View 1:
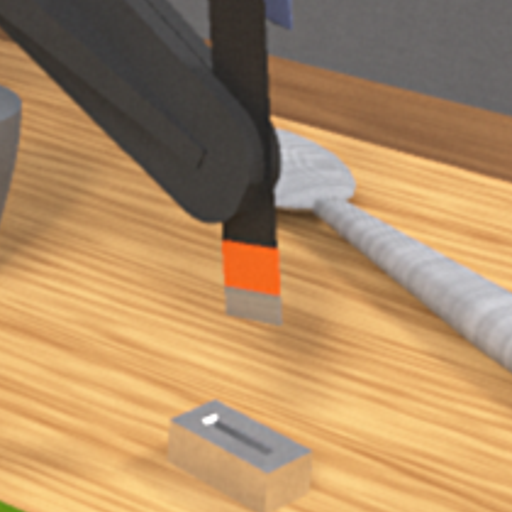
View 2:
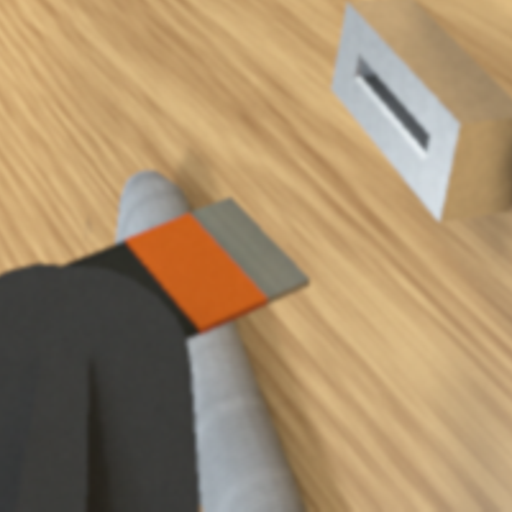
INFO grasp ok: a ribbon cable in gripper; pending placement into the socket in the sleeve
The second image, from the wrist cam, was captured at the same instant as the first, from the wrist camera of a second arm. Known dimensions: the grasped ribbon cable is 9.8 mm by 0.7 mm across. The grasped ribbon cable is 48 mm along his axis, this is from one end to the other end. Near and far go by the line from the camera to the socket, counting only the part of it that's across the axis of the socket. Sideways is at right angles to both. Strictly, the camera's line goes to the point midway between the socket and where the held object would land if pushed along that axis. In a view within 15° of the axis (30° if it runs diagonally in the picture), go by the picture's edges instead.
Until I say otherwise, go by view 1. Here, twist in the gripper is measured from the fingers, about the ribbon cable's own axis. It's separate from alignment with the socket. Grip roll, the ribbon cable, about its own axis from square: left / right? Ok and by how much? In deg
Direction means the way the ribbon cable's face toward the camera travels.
0°
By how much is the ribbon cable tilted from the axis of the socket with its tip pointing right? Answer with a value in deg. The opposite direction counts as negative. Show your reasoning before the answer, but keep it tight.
Tip at (253, 319)
30 mm back along its center line: (240, 88)
If it were straight, that would be at (269, 99)
The difference has a component of 29.8 px left
At about 8.06 px/mm, that's 29.8 / 8.06 = 3.7 mm
Its back end leans asin(3.7 / 30) = 7° that way, so its tip points right
Answer: +7
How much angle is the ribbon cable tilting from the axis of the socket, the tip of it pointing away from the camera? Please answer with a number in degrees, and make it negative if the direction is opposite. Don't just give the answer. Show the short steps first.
If it were straight, the ribbon cable would be seen about 64° from end-on
It's seen about 75° from end-on
Its back end leans 75 - 64 = 11° away from the camera, so its tip points toward the camera
Answer: -11
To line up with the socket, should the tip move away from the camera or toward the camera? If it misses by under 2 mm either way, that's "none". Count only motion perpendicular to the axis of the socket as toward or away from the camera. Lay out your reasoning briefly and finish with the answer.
View 1: tip at (253, 319), socket at (240, 435)
View 2: tip at (268, 239), socket at (390, 105)
Let g be the gap along the axis, d the offset away from view 1's camera, and s the offset to the right in view 1
s ≈ 0.7 mm
In view 1 it looks 15.1 mm out along the axis: 0.87 g + 0.5 d = 15.1
In view 2 it looks 8.6 mm across the axis (down is positive): 1.0 d + 0.09 s = 8.6
Solving: g = 12.5 mm, d = 8.5 mm
Answer: Toward
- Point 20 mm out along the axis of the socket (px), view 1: (250, 295)
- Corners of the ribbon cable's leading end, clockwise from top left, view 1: (226, 314), (229, 313), (282, 324), (278, 325)
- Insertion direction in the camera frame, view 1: [-0.06, 0.87, 0.48]
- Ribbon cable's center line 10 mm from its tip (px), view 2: (160, 285)
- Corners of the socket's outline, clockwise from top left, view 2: (360, 59), (427, 136), (423, 155), (356, 76)
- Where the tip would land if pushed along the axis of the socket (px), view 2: (408, 219)
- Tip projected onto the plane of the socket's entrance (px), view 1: (247, 403)
